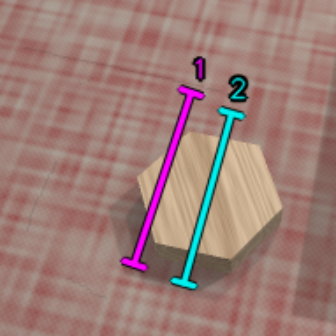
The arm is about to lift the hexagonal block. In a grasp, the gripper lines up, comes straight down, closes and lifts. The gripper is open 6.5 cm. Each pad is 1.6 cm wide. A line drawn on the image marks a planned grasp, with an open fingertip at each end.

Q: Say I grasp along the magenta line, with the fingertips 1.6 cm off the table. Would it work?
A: No
